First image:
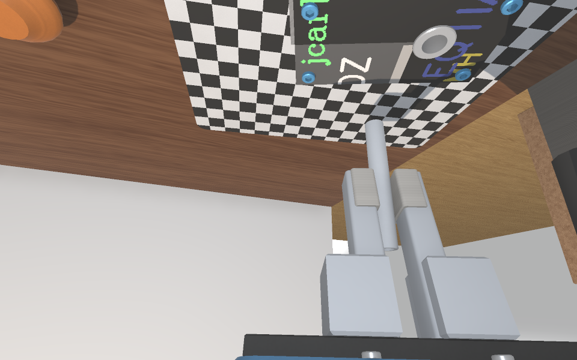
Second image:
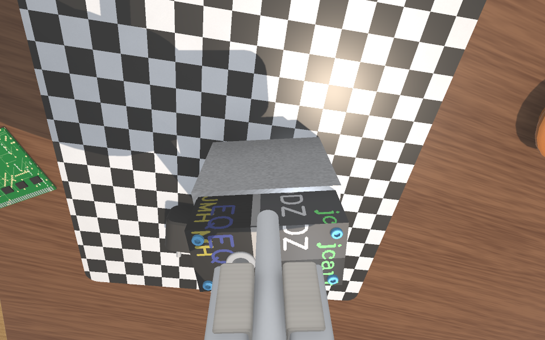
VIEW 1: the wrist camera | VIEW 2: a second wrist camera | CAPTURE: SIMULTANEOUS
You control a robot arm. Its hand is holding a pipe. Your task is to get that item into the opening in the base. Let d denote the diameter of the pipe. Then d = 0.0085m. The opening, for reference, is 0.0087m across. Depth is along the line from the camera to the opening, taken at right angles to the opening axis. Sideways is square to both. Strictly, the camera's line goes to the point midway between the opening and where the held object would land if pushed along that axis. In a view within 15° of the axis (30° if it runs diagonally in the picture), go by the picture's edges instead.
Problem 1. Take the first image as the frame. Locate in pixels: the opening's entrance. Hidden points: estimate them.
(434, 44)
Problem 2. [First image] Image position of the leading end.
(373, 124)
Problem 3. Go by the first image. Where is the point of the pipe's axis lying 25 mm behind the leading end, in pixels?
(379, 172)
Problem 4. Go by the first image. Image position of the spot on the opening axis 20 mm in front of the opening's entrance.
(444, 87)
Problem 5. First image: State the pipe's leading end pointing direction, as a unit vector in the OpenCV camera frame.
[0.02, -0.92, 0.38]
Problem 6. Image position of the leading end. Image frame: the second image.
(267, 218)
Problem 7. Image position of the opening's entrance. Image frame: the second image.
(240, 264)
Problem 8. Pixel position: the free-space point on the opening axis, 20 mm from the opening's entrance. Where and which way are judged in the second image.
(237, 300)
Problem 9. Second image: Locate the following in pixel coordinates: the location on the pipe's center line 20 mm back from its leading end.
(268, 256)
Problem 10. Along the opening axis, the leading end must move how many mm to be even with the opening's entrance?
11.0 mm
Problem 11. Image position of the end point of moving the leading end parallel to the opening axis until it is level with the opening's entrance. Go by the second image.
(267, 202)
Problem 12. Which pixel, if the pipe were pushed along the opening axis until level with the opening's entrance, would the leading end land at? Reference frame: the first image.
(371, 105)
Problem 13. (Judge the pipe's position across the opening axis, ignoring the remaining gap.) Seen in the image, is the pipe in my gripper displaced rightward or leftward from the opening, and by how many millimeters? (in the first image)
Leftward, 27.7 mm
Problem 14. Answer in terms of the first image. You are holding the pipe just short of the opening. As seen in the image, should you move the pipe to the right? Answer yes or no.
Yes
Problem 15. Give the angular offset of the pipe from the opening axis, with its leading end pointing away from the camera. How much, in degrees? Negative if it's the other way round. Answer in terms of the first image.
0
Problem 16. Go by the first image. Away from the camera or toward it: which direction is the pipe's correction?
Toward the camera.
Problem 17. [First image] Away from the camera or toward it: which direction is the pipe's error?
Away from the camera.
